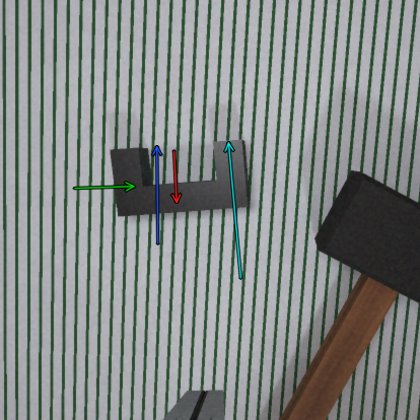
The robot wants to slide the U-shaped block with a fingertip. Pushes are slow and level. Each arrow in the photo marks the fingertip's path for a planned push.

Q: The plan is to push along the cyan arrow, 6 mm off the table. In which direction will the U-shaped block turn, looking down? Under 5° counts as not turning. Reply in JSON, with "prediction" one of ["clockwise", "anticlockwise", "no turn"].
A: {"prediction": "anticlockwise"}

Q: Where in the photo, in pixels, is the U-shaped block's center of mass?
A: (183, 184)

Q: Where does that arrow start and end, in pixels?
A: From (240, 278) to (228, 142)
